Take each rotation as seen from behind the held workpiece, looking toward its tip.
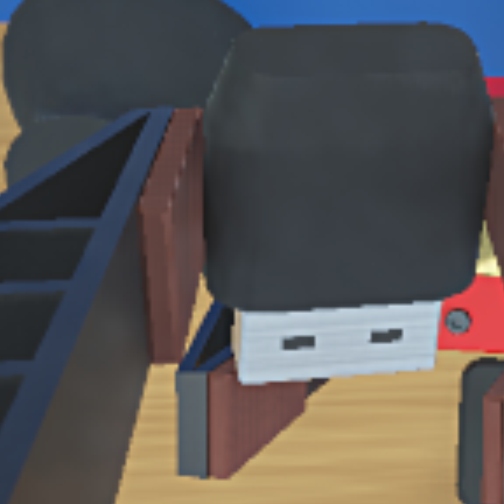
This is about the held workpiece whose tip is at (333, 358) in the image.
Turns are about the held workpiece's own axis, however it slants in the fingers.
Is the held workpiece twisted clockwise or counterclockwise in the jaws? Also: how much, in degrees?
Counterclockwise, 10 degrees
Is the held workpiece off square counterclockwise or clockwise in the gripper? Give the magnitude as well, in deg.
Counterclockwise, 10 degrees
